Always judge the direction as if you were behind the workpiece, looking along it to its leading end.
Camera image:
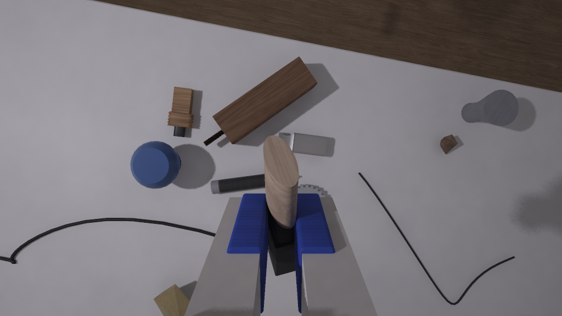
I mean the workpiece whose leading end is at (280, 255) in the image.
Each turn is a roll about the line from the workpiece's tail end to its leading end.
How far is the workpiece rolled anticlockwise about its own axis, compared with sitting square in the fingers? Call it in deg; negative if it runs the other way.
16
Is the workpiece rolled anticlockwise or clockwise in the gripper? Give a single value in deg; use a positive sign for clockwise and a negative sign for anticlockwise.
-16
